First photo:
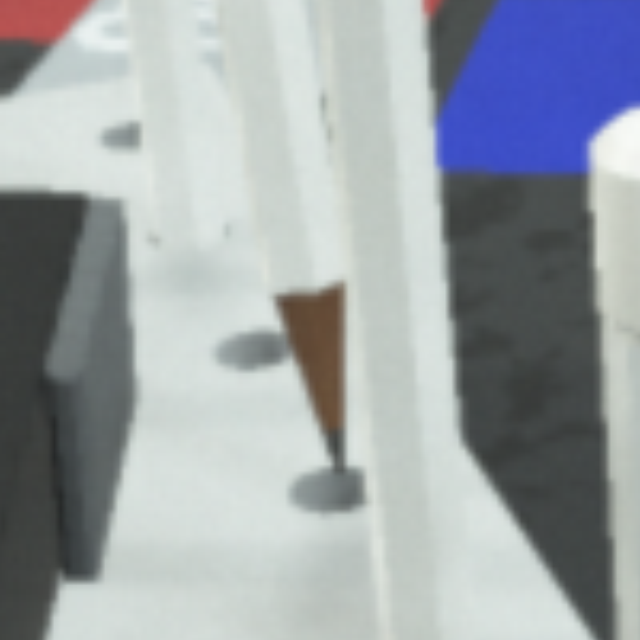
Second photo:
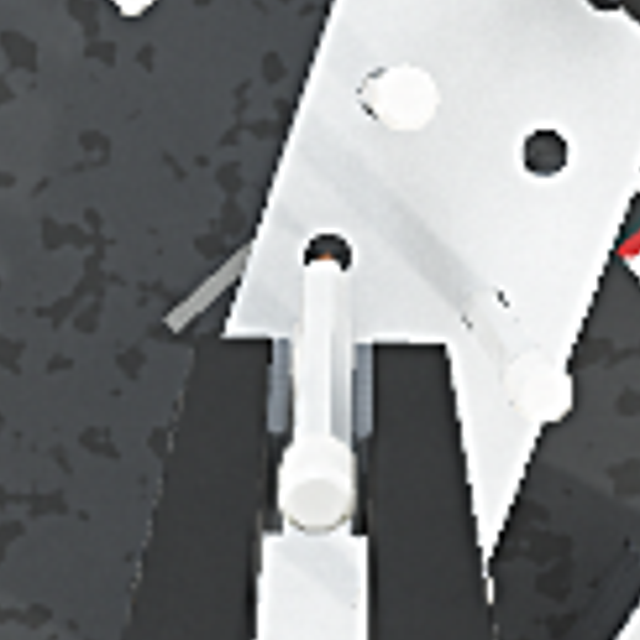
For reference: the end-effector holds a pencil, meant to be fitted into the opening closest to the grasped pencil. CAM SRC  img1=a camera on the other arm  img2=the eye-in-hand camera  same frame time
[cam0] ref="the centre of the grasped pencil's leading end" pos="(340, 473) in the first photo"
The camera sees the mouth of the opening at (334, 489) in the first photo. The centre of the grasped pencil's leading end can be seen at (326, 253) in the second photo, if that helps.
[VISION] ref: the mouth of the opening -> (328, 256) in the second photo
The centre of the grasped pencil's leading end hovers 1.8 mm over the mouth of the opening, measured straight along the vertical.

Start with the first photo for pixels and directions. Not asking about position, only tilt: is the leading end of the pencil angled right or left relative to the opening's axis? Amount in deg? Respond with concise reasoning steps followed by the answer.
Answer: Leading end at (340, 473)
30 mm back along its center line: (283, 144)
If it were straight, that would be at (305, 155)
The difference has a component of 21.1 px left
At about 12.27 px/mm, that's 21.1 / 12.27 = 1.7 mm
Its rear end leans asin(1.7 / 30) = 3° that way, so its leading end points right
Final answer: right, 3 degrees

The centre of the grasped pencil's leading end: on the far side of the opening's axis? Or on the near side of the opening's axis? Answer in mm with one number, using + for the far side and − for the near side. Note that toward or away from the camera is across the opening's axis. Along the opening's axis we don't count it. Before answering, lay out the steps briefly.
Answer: Leading end at (340, 473), opening at (334, 489)
Gap along the axis ≈ 1.8 mm
Pushed straight in, it lands at (342, 491)
Its miss has a component of 2.9 px to the near side
Scale that way ≈ 5.77 px/mm
Offset = 2.9 / 5.77 = 0.5 mm
Final answer: -0.5

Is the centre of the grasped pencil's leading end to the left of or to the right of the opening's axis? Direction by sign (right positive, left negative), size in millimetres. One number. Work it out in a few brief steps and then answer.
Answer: Leading end at (340, 473), opening at (334, 489)
Gap along the axis ≈ 1.8 mm
Pushed straight in, it lands at (342, 491)
Its miss has a component of 7.7 px right
Scale that way ≈ 11.55 px/mm
Offset = 7.7 / 11.55 = 0.7 mm
Final answer: 0.7

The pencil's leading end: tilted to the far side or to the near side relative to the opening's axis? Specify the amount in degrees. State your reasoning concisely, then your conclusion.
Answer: If it were straight, the pencil would be seen about 60° from end-on
It's seen about 66° from end-on
Its rear end leans 66 - 60 = 6° to the far side, so its leading end points to the near side
Final answer: near side, 6 degrees

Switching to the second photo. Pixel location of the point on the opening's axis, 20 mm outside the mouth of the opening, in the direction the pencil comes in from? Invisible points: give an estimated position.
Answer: (328, 272)

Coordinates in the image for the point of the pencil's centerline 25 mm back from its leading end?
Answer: (324, 292)

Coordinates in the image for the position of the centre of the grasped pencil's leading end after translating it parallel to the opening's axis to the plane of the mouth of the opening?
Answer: (326, 252)

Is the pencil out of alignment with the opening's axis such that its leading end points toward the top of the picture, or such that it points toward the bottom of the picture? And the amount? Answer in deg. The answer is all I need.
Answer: up, 7 degrees
